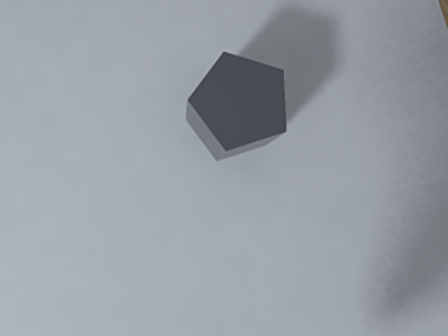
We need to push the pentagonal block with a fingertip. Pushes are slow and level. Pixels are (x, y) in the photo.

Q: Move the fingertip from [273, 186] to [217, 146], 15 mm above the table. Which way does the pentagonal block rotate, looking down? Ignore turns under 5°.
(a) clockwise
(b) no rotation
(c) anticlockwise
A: a

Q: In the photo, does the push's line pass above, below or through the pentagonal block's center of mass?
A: Below it

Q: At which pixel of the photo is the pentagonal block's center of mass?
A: [234, 110]

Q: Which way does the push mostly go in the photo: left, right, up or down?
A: left
